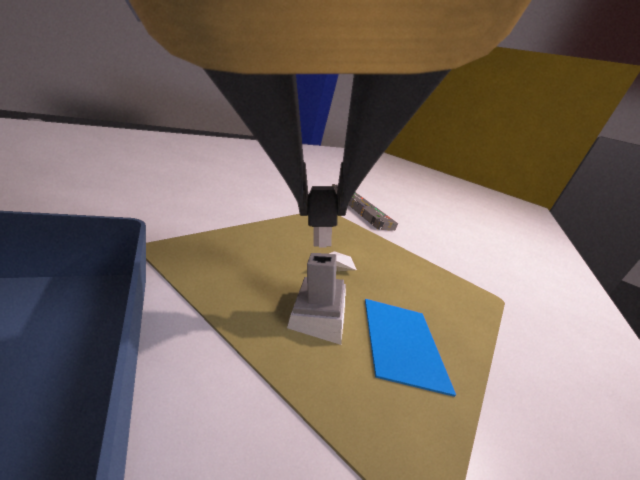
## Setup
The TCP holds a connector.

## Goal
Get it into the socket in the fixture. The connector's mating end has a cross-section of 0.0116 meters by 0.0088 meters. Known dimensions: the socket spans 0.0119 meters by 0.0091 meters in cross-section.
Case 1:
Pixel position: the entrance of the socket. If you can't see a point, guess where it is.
(322, 258)
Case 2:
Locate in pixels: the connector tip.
(322, 244)
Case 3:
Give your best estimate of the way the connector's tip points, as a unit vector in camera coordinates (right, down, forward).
[0.00, 0.92, 0.40]
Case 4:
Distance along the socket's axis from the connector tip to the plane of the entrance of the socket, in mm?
9.3 mm
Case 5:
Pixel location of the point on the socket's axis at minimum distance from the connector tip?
(322, 246)
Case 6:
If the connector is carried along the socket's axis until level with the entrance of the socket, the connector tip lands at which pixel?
(322, 256)
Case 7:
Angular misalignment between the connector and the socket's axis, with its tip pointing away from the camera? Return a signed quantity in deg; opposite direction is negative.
0.4
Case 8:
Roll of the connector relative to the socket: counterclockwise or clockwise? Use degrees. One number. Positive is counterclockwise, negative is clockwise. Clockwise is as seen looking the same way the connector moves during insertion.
7.9
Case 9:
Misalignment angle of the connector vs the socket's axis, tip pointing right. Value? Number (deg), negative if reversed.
0.1
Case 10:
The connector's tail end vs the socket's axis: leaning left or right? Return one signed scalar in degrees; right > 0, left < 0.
-0.1
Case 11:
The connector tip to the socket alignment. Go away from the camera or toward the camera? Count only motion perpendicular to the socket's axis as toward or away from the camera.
Toward
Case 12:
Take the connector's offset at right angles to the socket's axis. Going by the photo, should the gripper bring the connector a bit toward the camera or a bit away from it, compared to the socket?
A bit toward the camera, 3.1 mm.
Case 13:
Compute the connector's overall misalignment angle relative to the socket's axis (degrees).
0.4°
